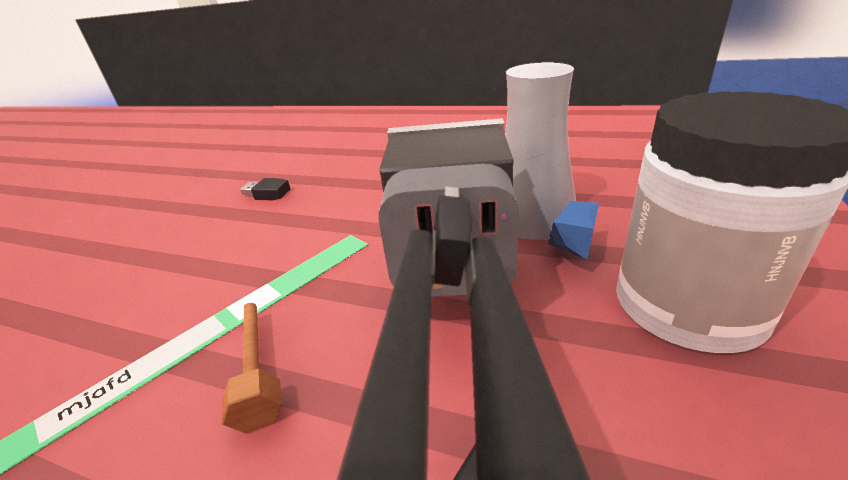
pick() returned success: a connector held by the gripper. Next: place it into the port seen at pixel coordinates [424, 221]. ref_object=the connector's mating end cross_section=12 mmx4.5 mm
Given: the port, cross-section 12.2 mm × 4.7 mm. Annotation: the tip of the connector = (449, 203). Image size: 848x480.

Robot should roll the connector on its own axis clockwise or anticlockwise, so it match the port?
anticlockwise
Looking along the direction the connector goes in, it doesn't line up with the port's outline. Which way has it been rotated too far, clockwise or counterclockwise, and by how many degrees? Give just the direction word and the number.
clockwise 12
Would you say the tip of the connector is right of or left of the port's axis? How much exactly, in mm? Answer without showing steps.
Right, 8.1 mm
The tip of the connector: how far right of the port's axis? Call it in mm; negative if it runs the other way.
8.1
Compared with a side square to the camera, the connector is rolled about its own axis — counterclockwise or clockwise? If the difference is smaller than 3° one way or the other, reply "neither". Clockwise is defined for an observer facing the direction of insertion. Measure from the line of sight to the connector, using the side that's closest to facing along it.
Clockwise
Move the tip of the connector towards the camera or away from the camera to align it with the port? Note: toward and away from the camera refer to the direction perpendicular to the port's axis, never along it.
Away
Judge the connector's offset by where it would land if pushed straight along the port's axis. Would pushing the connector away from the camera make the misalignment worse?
No
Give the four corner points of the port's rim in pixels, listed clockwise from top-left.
(416, 206), (430, 205), (433, 235), (420, 236)
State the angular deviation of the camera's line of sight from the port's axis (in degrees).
32°
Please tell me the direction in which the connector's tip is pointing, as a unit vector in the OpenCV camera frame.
[0.05, -0.55, 0.83]
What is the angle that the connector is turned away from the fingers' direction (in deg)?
0°
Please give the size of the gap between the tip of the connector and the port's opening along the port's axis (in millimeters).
1.1 mm
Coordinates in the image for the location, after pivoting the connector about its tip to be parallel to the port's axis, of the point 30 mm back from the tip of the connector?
(450, 256)
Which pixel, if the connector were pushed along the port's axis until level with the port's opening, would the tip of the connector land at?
(449, 201)
